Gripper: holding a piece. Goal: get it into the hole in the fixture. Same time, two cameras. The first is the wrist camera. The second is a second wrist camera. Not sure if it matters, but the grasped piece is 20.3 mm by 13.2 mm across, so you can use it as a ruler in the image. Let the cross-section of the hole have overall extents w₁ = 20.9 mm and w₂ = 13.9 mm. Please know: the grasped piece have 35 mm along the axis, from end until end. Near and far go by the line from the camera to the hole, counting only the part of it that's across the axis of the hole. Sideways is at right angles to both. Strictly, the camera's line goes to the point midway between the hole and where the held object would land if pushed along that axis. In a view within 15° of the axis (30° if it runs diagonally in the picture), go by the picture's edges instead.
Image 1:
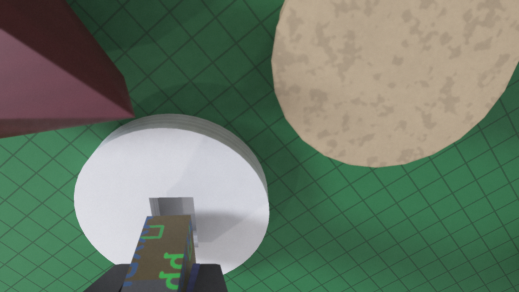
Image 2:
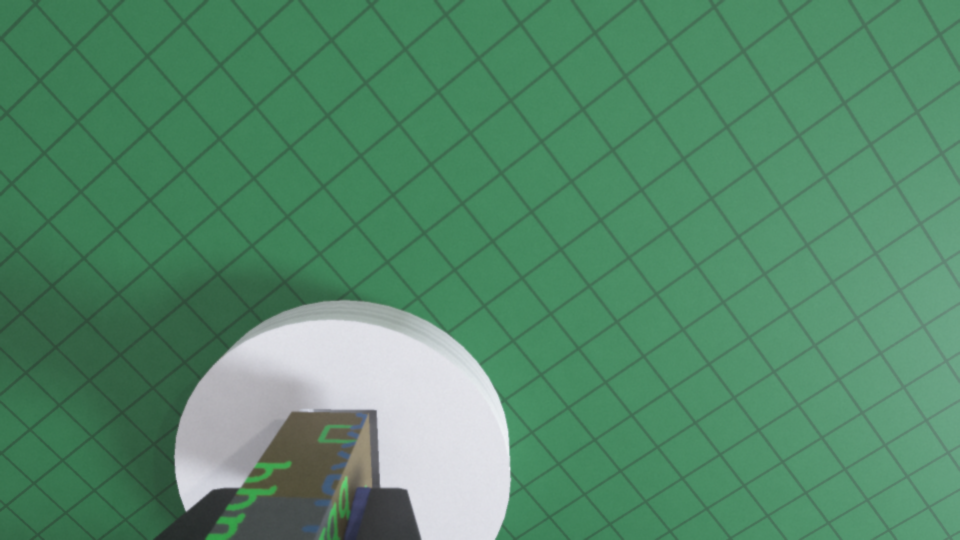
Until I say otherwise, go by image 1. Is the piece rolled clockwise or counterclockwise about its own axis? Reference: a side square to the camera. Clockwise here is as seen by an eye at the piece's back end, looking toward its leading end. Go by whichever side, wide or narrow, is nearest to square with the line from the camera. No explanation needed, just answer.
counterclockwise
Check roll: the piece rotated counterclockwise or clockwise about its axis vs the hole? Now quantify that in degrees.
0°
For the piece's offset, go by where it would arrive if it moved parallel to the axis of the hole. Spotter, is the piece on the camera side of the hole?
No
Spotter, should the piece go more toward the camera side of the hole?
Yes
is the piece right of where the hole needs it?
yes
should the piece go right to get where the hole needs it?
no
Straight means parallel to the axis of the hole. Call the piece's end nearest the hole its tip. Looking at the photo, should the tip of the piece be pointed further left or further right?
It should be pointed further right.
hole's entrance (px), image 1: (174, 223)
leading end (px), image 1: (172, 240)
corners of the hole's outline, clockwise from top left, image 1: (148, 197), (193, 197), (198, 247), (157, 248)
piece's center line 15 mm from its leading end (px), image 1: (164, 278)
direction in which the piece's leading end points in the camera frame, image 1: [-0.05, -0.47, 0.88]
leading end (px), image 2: (333, 464)
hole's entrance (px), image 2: (341, 461)
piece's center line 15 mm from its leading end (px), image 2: (308, 519)
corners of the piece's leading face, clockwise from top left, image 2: (291, 411), (368, 412), (373, 516), (300, 514)
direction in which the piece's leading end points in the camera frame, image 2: [0.05, -0.26, 0.96]
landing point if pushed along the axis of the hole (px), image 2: (340, 449)
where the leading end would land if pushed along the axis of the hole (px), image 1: (175, 229)
